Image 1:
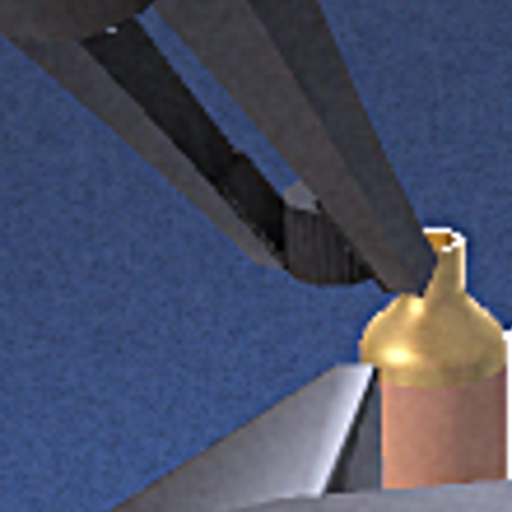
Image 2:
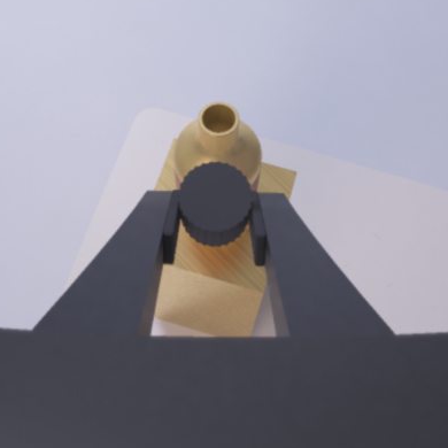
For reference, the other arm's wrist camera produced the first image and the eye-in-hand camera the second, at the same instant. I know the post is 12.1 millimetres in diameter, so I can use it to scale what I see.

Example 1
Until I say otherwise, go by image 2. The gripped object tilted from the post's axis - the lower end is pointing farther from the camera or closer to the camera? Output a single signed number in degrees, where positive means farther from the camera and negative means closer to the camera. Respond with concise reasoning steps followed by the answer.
Lower end at (214, 214)
10 mm back along its center line: (215, 201)
If it were straight, that would be at (215, 198)
The difference has a component of 3.1 px closer to the camera
At about 3.74 px/mm, that's 3.1 / 3.74 = 0.8 mm
Its tail end leans asin(0.8 / 10) = 5° that way, so its lower end points farther from the camera
Answer: 5
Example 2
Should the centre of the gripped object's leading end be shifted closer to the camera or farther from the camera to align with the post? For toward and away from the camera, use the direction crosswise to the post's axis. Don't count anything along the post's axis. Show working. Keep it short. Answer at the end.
Image 2: lower end at (214, 214), post at (218, 118)
Image 1: lower end at (338, 265), post at (433, 240)
Let g be the gap along the axis, d the offset away from image 2's camera, and s the offset to the right in image 2
s ≈ -0.4 mm
In image 2 it looks -24.8 mm out along the axis: 0.53 g + 0.85 d = -24.8
In image 1 it looks -4.4 mm out along the axis: 0.94 g + 0.28 d - 0.17 s = -4.4
Solving: g = 4.8 mm, d = -32.2 mm
Answer: Farther
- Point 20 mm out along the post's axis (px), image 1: (432, 141)
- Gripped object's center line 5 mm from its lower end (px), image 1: (336, 240)
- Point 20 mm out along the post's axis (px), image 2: (220, 78)
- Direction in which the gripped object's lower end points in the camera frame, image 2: [-0.09, 0.36, 0.93]
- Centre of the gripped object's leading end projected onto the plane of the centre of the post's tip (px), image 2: (214, 220)
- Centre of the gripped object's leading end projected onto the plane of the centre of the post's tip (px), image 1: (338, 290)
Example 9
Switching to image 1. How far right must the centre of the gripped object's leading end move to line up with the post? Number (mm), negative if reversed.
17.7
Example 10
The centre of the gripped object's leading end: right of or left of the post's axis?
Left
